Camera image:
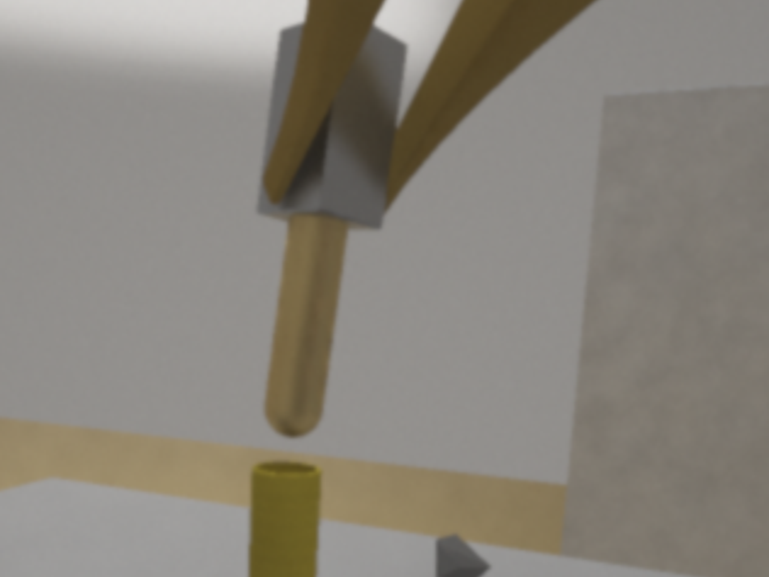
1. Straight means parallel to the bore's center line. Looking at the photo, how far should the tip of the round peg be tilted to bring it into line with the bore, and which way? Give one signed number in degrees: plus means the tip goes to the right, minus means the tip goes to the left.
5°
